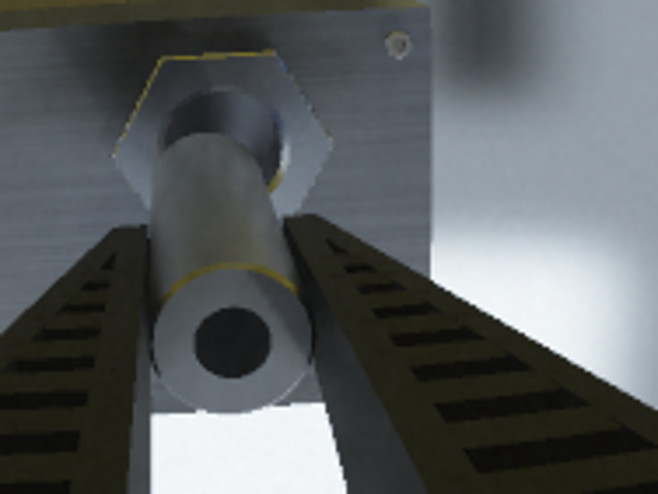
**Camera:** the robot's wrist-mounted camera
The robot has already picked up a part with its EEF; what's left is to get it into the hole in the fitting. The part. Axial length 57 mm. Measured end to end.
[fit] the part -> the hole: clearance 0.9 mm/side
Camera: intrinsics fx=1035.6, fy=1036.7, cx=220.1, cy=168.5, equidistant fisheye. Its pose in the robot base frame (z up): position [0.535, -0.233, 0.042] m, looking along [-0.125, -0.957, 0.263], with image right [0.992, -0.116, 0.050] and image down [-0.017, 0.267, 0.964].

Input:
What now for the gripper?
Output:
Shift the part 3 mm to the right and 3 mm toward the viewer. Then slide it straight in.
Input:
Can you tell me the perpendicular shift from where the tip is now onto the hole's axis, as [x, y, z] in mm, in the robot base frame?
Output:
[2.9, -0.5, -3.9]
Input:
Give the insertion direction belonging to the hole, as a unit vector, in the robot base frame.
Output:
[-0.17, -0.99, 0.00]
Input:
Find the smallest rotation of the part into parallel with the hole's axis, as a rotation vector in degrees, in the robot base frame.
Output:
[0, 0, 0]
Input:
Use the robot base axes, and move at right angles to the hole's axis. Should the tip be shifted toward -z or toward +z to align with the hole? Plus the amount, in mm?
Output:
-z, 4 mm
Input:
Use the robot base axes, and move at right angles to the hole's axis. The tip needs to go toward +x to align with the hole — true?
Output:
yes
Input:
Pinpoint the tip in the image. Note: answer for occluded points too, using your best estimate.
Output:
(207, 186)
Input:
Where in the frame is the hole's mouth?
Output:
(223, 151)
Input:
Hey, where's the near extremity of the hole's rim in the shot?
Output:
(212, 93)
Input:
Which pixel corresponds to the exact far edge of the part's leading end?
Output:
(217, 238)
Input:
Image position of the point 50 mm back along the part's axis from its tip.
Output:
(228, 317)
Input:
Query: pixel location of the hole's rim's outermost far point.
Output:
(234, 207)
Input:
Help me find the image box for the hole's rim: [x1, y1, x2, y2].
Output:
[163, 92, 283, 208]
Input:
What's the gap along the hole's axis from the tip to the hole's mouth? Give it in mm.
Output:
Hard to tell when looking along the axis: roughly 0 to 18 mm. A look from the side would help.
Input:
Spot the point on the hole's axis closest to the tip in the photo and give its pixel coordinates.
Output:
(225, 160)
